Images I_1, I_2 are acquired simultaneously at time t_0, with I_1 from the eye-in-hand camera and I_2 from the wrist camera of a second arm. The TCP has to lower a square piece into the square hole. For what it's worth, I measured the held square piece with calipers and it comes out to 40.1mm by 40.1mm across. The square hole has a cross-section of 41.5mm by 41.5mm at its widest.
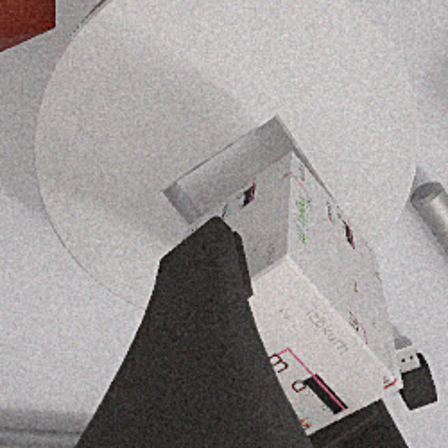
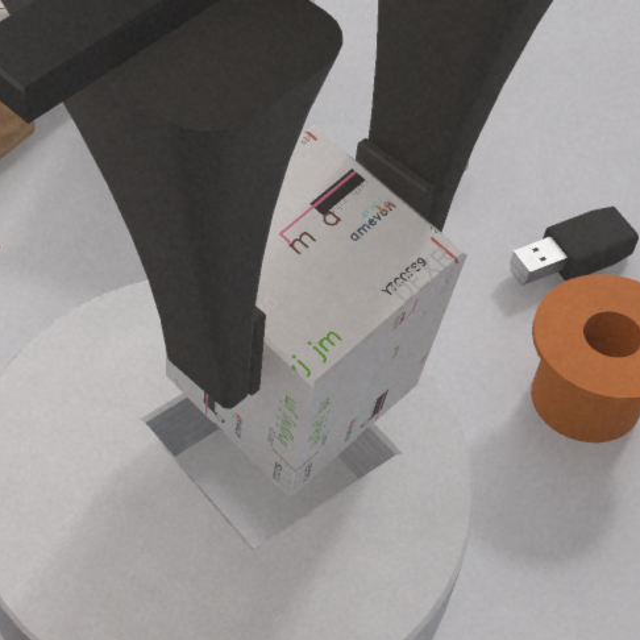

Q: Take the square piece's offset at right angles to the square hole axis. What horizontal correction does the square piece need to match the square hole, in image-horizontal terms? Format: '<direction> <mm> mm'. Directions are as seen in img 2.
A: left 3.5 mm
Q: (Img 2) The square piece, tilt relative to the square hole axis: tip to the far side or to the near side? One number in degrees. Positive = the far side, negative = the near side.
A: 10.6
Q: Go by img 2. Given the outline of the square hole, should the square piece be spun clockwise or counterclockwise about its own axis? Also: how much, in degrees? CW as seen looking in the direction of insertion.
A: 6.4° clockwise
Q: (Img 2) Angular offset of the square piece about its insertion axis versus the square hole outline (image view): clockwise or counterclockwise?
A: counterclockwise
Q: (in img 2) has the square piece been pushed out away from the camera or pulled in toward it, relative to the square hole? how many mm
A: pushed out away from the camera, 6.8 mm
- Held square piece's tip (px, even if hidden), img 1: (279,238)
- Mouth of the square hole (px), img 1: (254,206)
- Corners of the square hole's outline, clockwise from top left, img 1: (161,193), (275,117), (343,219), (235,285)
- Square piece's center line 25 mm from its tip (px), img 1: (276,282)
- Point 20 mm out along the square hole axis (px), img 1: (262,236)
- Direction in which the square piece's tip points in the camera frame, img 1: [0.12, -0.45, 0.88]
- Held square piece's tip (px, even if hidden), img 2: (290,381)
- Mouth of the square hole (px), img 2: (269,436)
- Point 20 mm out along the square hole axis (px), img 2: (273,387)
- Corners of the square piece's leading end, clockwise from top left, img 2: (170,377), (291,276), (411,385), (289,494)
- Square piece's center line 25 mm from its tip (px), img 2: (299,333)
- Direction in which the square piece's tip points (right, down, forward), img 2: [0.06, 0.40, 0.92]
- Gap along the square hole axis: 0.0133 m
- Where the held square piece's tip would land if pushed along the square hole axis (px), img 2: (286,413)
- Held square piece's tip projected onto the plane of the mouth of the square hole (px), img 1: (273,219)
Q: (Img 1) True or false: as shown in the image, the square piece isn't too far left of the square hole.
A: True
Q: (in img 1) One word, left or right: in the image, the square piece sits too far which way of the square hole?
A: right
